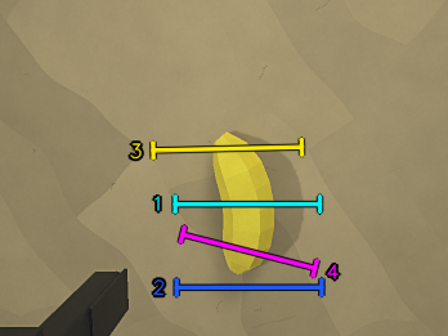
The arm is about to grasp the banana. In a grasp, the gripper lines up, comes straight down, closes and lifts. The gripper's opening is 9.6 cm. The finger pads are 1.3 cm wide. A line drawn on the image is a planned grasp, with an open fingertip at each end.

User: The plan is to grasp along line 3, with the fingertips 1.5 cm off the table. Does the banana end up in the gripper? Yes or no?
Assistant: No
